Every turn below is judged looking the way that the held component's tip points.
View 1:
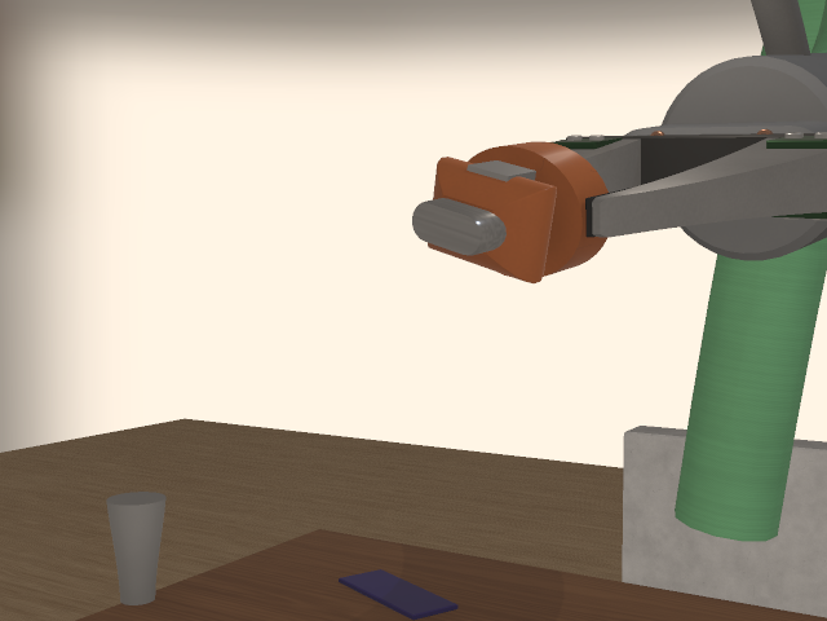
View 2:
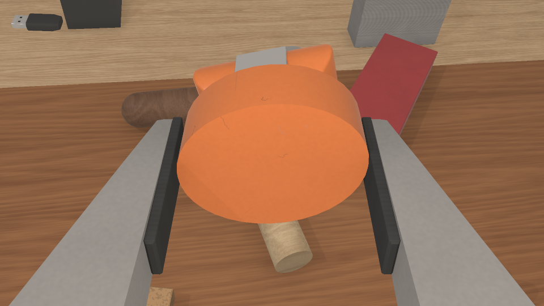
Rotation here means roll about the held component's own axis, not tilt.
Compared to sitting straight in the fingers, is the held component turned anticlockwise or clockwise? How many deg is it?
Anticlockwise, 12°
